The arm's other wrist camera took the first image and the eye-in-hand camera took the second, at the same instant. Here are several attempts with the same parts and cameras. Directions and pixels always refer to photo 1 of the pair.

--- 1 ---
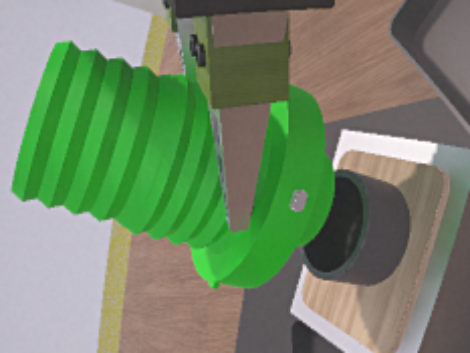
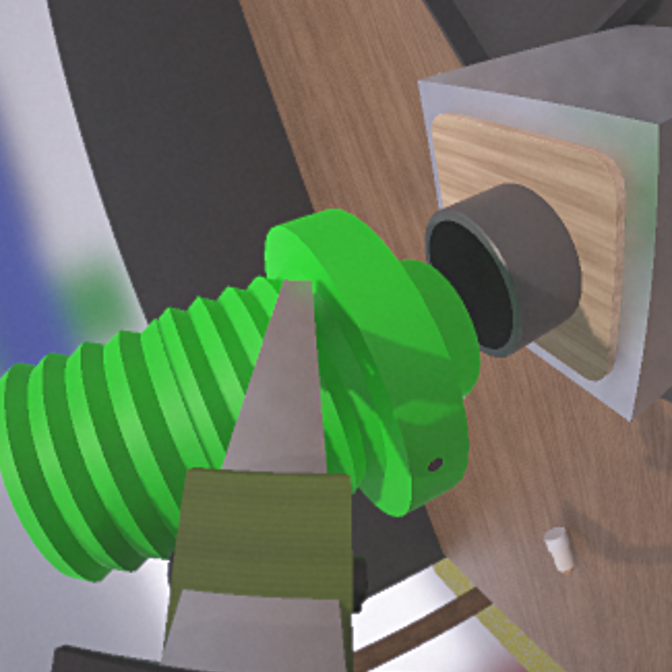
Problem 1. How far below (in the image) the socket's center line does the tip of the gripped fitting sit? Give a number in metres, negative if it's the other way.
-0.005
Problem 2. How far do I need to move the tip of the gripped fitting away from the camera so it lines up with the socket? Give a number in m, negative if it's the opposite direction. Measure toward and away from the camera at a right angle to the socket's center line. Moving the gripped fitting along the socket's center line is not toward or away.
0.002
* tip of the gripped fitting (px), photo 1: (305,199)
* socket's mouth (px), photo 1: (330,223)
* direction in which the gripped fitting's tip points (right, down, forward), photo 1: [0.85, 0.24, 0.47]

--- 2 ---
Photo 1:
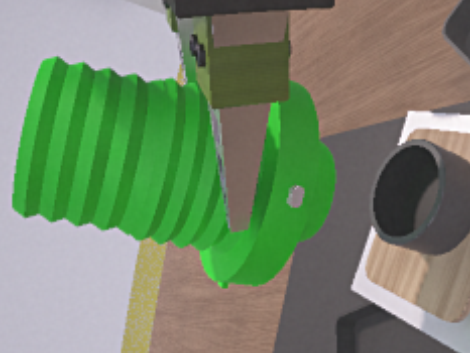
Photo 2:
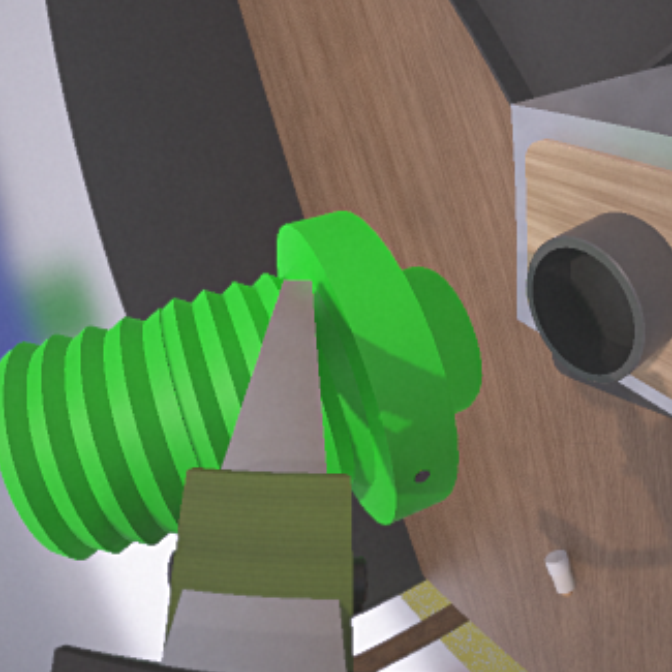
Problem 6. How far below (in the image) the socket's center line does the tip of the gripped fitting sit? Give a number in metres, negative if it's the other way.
0.010
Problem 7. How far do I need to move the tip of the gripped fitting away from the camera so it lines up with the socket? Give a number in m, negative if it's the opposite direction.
-0.004
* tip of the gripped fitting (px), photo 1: (309,191)
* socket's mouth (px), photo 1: (404,190)
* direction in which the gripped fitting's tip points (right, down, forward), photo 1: [0.89, 0.16, 0.43]

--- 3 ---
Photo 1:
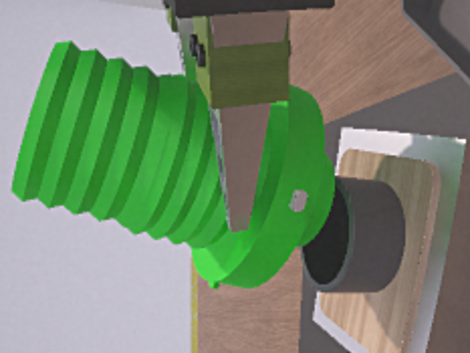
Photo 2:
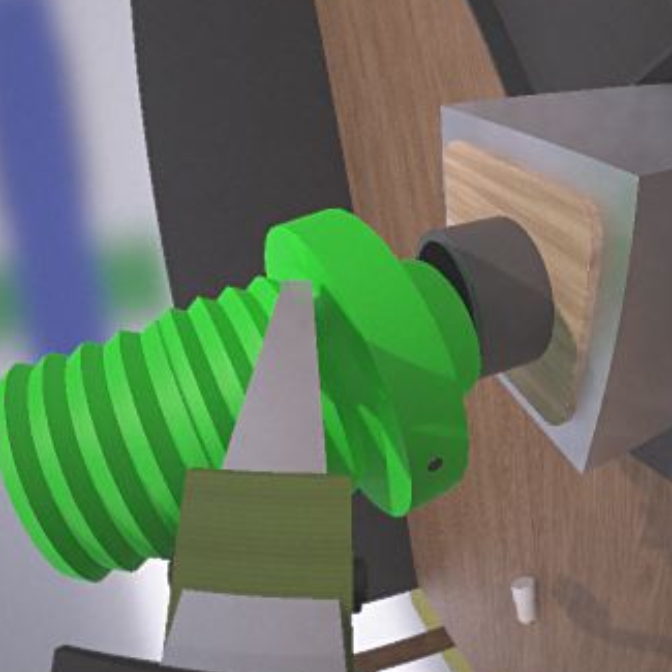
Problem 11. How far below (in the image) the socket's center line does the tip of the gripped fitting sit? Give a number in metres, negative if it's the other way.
-0.010
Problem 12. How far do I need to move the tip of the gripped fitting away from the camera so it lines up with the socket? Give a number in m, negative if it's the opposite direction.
-0.001
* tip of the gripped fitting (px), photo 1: (305,199)
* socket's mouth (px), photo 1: (323,233)
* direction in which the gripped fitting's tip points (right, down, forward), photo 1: [0.85, 0.24, 0.47]

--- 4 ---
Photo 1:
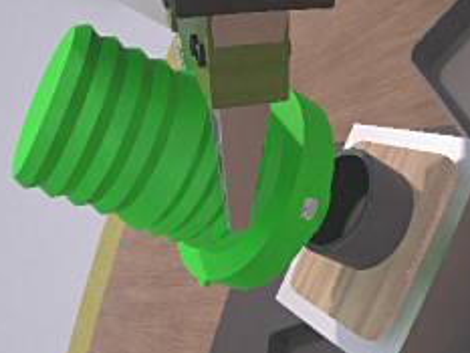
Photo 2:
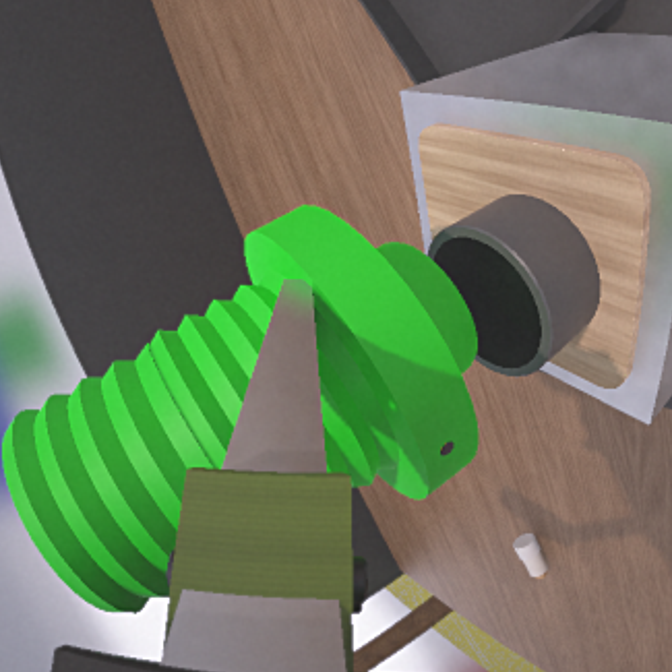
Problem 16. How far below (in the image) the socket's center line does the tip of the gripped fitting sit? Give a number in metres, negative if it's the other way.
0.006
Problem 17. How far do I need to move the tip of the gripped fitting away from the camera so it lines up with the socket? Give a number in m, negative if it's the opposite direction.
-0.002
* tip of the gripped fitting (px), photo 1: (296,203)
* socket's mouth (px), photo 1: (333,198)
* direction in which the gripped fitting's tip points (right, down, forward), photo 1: [0.75, 0.29, 0.60]
